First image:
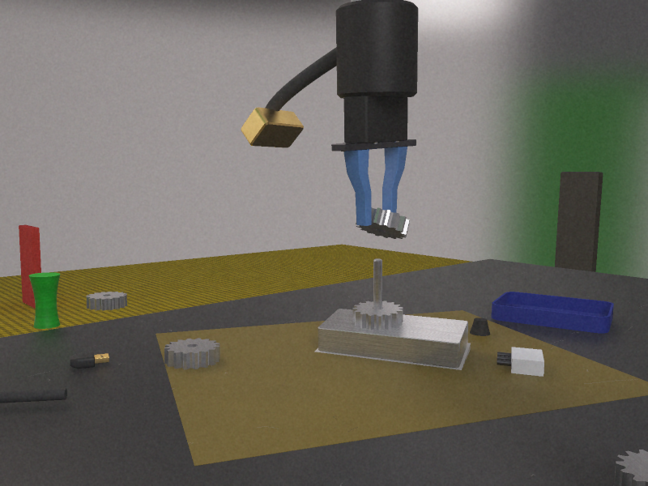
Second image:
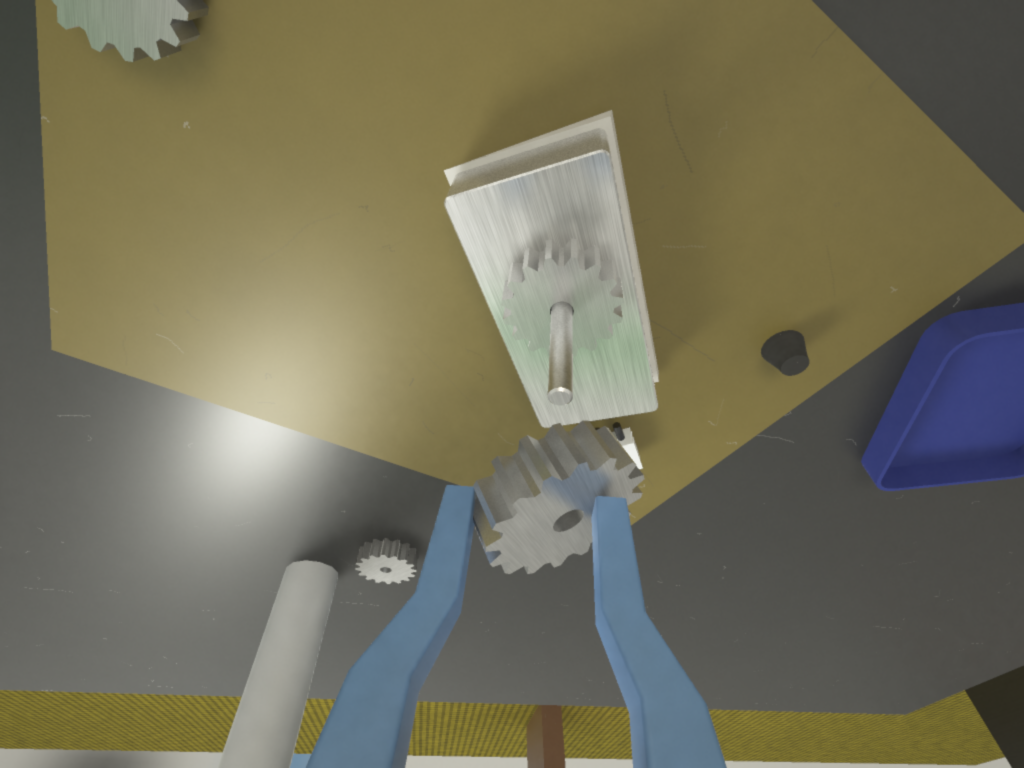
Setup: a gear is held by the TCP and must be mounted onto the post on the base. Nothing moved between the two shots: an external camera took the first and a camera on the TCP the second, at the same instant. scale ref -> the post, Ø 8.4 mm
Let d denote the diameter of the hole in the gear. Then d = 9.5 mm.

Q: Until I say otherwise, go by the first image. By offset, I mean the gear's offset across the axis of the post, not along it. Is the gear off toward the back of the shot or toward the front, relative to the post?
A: Toward the front

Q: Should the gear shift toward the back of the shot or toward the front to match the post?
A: Toward the back

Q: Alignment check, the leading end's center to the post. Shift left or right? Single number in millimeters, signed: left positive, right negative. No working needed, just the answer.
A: 2.8

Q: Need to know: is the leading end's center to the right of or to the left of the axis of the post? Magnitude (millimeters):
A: right, 2.8 mm

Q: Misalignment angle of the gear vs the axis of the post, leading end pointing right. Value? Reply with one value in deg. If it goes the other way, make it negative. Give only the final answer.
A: -13

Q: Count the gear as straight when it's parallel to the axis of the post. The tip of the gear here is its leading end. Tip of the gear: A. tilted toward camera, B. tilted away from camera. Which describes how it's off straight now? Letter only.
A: A

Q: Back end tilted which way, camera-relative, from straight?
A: Away from the camera.

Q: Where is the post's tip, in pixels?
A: (377, 259)

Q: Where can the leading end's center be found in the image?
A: (380, 230)

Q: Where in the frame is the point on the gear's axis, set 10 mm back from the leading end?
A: (383, 220)

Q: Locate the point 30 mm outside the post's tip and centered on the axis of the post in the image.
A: (377, 228)

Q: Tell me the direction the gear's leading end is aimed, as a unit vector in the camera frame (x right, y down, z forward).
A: [-0.25, 0.95, -0.19]

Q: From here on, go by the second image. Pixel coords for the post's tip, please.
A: (560, 398)

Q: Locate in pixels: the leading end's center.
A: (545, 481)

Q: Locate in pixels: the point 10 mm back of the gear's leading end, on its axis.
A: (561, 508)

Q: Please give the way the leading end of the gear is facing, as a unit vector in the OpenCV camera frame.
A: [-0.39, -0.62, 0.68]

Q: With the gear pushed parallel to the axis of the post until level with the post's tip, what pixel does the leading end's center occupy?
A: (548, 409)

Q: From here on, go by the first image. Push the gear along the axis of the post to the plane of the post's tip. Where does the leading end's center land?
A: (380, 261)

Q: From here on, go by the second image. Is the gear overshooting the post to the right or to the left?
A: left
